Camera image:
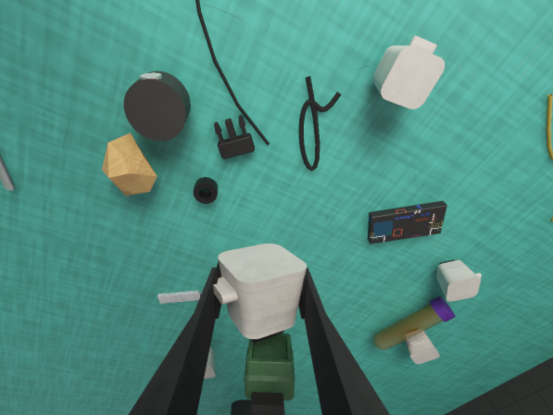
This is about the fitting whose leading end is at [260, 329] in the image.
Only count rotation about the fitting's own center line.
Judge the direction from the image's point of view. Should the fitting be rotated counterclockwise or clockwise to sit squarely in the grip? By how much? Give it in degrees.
27.3 degrees clockwise
